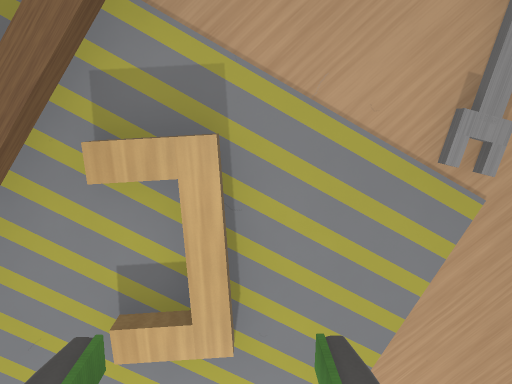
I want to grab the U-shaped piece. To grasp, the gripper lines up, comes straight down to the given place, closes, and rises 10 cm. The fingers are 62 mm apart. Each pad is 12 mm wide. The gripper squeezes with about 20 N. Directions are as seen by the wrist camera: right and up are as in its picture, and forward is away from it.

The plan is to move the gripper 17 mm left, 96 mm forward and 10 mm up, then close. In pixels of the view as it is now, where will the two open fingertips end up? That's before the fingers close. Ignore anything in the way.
(146, 258) and (257, 258)

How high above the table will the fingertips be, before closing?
21 mm

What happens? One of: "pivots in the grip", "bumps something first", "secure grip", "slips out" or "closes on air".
closes on air

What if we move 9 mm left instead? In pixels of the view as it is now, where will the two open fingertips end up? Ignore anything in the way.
(74, 352) and (284, 350)

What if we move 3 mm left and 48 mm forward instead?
(144, 302) and (289, 301)

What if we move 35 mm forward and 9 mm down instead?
(142, 336) and (300, 335)
